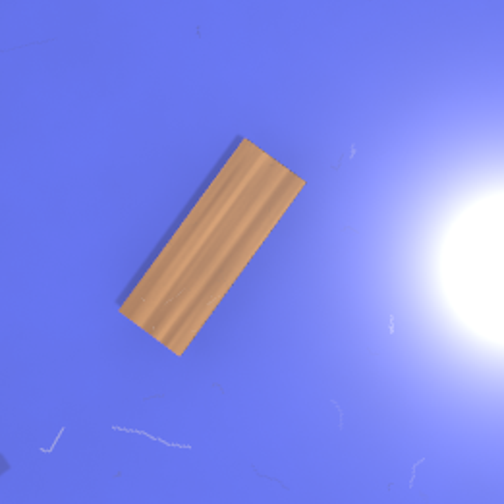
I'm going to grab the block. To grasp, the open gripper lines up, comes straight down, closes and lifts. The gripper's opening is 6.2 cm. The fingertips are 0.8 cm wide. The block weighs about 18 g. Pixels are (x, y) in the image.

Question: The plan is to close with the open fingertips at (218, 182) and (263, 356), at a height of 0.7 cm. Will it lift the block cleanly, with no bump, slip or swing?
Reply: No
